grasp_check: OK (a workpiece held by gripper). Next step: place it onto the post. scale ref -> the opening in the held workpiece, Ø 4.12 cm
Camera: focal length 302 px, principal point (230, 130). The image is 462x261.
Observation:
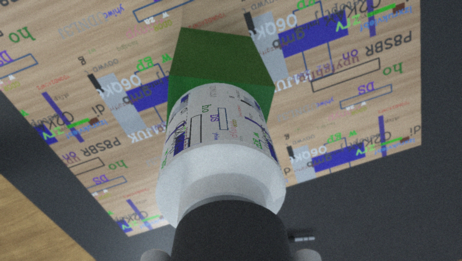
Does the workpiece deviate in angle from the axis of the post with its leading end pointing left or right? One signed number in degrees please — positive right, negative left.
4
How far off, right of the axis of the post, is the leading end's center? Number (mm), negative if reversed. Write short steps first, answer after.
Leading end at (230, 239), post at (223, 227)
Gap along the axis ≈ 7.2 mm
Pushed straight on, it lands at (229, 225)
Its miss has a component of 5.8 px right
Scale that way ≈ 2.36 px/mm
Offset = 5.8 / 2.36 = 2.5 mm
Final answer: 2.5
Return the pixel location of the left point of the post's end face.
(179, 231)
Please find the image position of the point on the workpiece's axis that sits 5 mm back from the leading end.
(230, 250)
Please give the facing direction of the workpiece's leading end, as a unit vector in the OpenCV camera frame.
[0.00, -0.53, 0.84]
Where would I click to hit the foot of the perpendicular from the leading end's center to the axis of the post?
(225, 241)
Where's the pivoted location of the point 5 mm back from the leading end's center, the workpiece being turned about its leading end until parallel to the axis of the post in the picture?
(231, 250)
